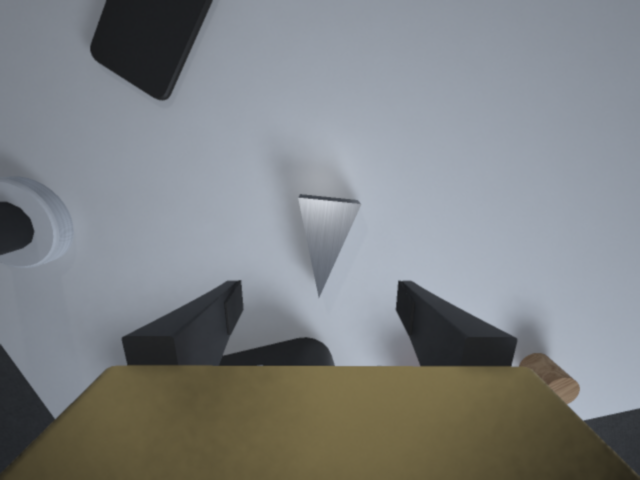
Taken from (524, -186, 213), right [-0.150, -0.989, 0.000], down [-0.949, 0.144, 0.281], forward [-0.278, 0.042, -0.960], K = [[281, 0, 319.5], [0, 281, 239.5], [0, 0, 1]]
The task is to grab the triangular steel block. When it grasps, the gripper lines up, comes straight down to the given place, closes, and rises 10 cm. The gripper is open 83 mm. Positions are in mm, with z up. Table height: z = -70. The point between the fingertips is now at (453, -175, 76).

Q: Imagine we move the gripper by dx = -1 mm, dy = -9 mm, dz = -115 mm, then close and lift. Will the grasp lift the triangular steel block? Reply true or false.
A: false
